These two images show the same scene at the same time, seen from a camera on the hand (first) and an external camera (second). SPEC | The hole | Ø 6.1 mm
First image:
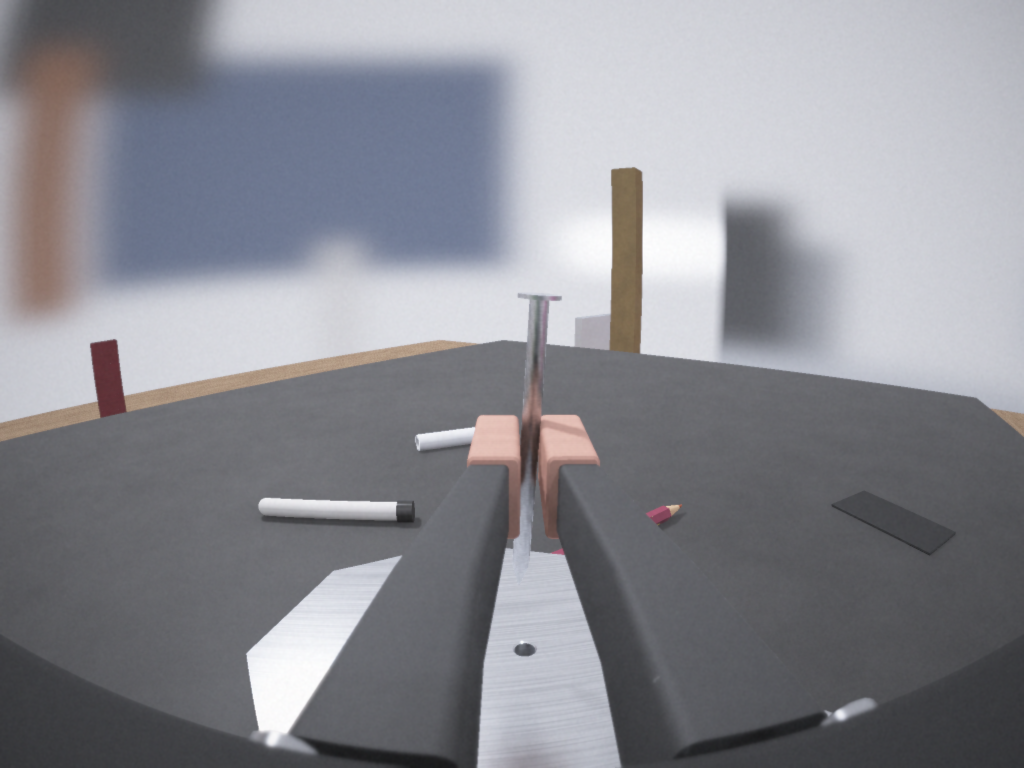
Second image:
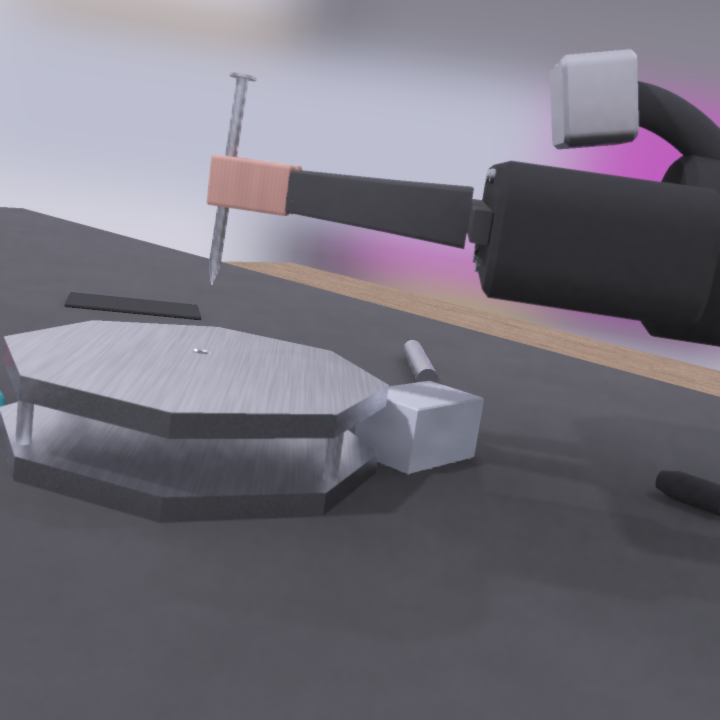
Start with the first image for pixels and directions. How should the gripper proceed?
Tilt the held nail's back end 3° left, pivoting on its bottom. Shift the held nail 1.9 mm right and 1.8 mm farther from the camera. Then slide it straight in.
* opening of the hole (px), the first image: (524, 648)
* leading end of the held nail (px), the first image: (518, 584)
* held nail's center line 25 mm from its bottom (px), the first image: (525, 502)
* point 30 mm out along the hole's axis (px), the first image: (526, 567)
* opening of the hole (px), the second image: (200, 351)
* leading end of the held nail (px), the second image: (211, 284)
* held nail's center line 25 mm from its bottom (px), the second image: (222, 215)
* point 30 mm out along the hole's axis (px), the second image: (209, 271)
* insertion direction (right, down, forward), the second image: [-0.14, 0.97, 0.20]
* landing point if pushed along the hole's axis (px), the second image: (204, 353)
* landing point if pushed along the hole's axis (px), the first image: (518, 652)
